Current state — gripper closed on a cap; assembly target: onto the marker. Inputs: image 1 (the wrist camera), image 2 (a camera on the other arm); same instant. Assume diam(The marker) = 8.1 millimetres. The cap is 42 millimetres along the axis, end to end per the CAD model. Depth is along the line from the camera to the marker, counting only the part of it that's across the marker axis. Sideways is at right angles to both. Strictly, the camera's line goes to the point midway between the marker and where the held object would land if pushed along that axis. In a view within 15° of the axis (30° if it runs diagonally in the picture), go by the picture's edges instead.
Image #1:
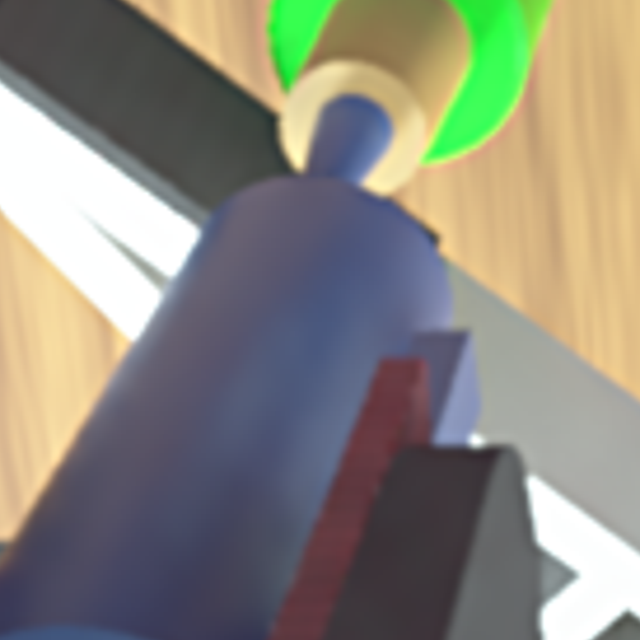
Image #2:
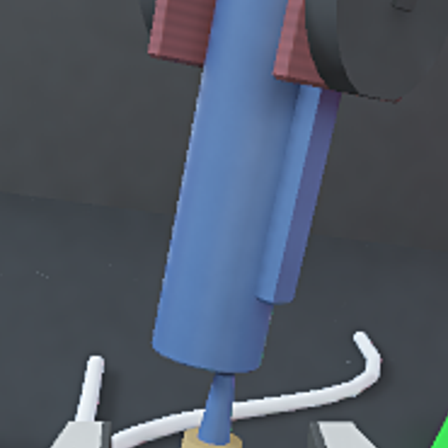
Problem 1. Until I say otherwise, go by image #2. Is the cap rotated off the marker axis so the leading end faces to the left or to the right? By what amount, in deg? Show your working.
Leading end at [205, 355]
30 mm back along its center line: [262, 84]
If it were straight, that would be at [253, 83]
The difference has a component of 9.1 px to the right
At about 9.56 px/mm, that's 9.1 / 9.56 = 1.0 mm
Its rear end leans asin(1.0 / 30) = 2° that way, so its leading end points to the left
Answer: 2 degrees left
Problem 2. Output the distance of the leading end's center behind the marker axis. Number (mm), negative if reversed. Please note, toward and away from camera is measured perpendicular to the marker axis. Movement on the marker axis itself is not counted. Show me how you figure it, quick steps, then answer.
Image #2: leading end at [205, 355], marker at [225, 373]
Image #1: leading end at [318, 299], marker at [321, 195]
Let g be the gap along the axis, d the offset away from image #2's camera, and s the offset to the right in image #2
s ≈ -2.7 mm
In image #2 it looks 1.6 mm out along the axis: 0.96 g + 0.29 d = 1.6
In image #1 it looks 2.0 mm across the axis (right is positive): -0.93 d + 0.37 s = 2.0
Solving: g = 2.6 mm, d = -3.2 mm
Answer: -3.2
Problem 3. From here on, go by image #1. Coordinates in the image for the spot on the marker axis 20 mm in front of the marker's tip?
[227, 383]
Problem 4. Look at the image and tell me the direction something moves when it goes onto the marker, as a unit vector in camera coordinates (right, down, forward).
[0.02, -0.43, 0.90]
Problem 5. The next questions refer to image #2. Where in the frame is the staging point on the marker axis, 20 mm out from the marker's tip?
[256, 205]
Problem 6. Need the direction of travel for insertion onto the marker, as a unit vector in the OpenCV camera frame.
[-0.14, 0.93, 0.35]
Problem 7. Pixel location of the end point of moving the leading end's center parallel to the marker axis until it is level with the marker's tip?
[201, 377]
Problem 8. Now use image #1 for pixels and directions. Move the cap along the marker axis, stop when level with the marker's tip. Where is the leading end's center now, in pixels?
[329, 276]
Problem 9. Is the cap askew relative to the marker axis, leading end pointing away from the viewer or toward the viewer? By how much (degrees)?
2 degrees away
